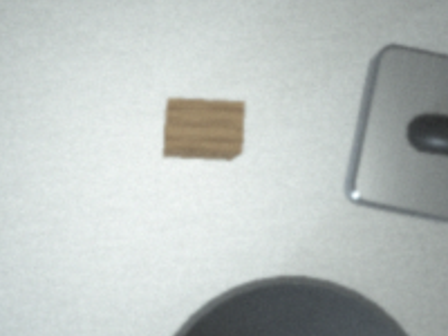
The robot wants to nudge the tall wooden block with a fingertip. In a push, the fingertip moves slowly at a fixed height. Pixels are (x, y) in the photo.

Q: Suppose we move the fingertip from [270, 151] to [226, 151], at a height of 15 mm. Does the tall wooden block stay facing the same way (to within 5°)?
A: No.

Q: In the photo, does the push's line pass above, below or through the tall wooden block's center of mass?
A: Below it

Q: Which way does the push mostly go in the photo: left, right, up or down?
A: left
